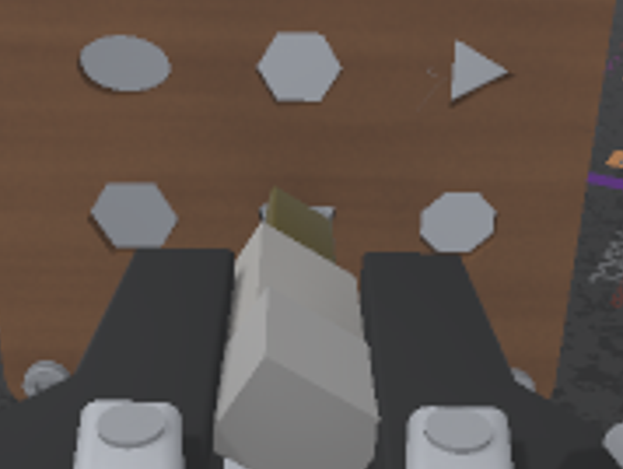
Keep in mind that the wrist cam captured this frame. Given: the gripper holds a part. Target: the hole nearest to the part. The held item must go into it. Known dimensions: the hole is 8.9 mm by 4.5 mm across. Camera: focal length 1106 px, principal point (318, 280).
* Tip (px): (295, 215)
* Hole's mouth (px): (296, 223)
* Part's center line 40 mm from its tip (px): (297, 390)
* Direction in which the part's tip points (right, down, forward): [-0.02, -0.40, 0.92]
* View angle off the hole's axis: 27 deg
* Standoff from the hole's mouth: 2 mm
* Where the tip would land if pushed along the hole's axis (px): (295, 207)
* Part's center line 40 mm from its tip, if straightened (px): (289, 432)
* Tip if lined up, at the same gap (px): (296, 231)
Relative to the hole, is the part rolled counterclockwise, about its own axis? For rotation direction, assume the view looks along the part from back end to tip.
No
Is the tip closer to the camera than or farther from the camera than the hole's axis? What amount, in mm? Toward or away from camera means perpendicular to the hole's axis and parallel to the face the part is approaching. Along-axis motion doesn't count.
Closer, 2 mm
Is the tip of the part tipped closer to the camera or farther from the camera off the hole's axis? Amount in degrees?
Farther, 6 deg
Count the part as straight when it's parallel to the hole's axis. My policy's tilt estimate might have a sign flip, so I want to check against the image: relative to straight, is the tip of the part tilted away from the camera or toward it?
The tip is tilted away from the camera.
